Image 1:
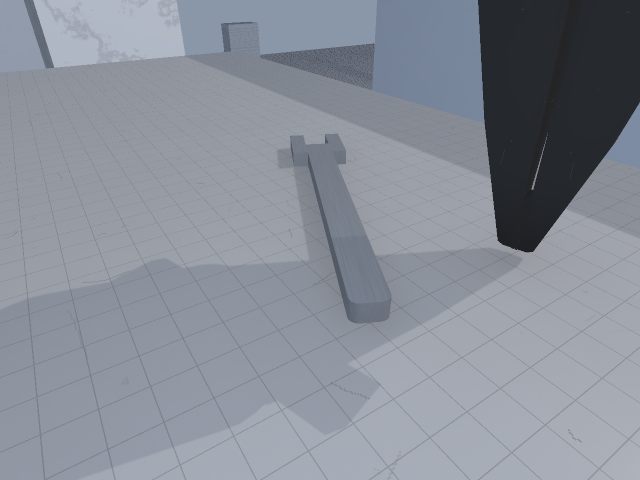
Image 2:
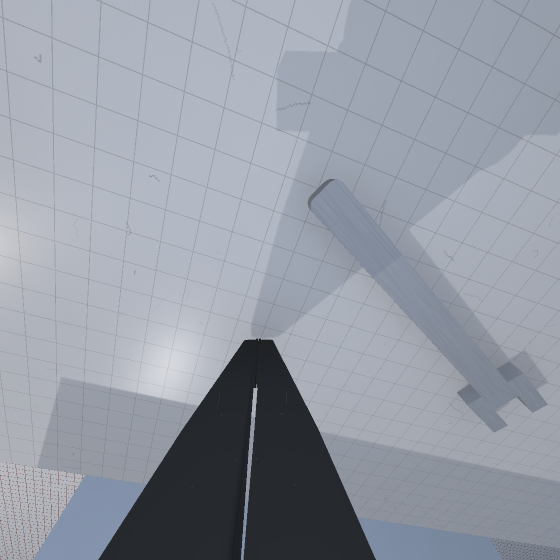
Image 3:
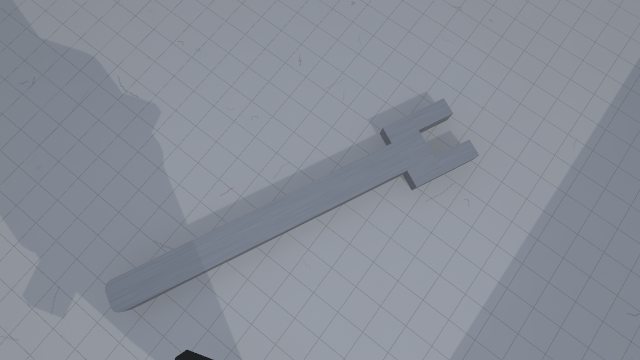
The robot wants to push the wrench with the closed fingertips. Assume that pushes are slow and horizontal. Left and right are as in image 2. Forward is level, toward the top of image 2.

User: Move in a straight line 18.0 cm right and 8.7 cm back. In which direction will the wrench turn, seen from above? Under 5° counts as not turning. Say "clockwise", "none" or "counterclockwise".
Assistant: none

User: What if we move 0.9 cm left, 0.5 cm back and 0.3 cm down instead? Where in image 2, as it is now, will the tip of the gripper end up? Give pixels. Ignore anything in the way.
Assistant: [242, 348]

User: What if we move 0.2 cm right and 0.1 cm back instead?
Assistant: [262, 345]

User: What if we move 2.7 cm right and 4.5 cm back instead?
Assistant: [305, 403]
